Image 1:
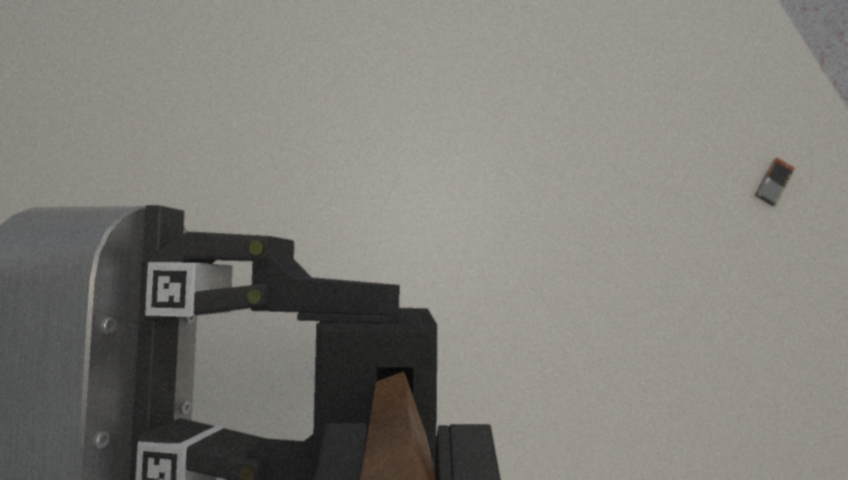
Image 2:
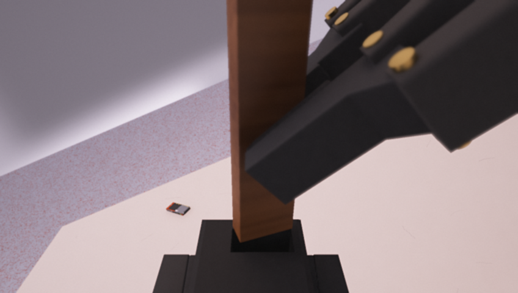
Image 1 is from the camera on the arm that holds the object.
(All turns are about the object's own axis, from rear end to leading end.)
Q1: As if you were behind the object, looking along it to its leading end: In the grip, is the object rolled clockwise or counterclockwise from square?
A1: counterclockwise

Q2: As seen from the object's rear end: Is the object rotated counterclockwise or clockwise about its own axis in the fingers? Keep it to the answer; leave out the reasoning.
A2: counterclockwise

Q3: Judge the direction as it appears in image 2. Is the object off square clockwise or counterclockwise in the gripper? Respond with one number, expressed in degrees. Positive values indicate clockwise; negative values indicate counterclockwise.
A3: -20
